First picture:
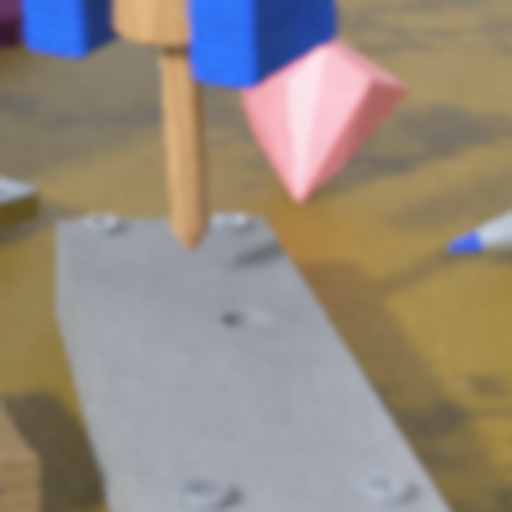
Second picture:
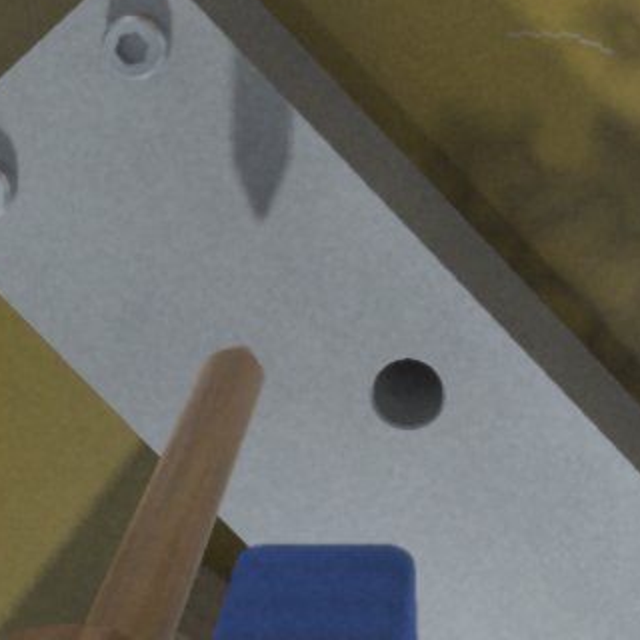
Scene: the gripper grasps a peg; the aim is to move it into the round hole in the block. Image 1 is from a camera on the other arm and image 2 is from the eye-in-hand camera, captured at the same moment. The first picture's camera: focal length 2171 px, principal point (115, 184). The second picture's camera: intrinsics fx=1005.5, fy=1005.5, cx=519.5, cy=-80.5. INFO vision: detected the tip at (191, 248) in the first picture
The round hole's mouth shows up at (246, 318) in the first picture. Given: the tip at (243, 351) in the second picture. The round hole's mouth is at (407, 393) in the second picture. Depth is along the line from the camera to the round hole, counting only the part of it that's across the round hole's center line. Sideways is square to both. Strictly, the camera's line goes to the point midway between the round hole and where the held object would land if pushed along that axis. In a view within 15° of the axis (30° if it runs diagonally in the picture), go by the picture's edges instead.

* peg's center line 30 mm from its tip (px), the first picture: (178, 14)
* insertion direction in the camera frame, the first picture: [-0.02, 0.96, 0.27]
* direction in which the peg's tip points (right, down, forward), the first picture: [0.06, 0.92, 0.39]
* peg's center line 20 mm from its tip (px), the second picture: (148, 583)
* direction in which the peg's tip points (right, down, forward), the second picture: [0.00, -0.24, 0.97]
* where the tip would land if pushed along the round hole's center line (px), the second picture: (259, 321)
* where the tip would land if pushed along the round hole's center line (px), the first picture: (190, 285)

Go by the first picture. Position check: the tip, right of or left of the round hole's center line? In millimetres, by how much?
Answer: left, 7 mm

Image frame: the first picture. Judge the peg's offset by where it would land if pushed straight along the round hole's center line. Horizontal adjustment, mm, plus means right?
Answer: 7 mm

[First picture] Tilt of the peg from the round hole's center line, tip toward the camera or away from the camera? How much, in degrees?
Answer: away, 8 degrees

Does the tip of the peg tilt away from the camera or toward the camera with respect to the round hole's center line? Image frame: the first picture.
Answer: away

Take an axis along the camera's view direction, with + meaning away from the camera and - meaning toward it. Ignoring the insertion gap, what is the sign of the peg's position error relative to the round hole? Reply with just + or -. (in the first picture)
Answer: +
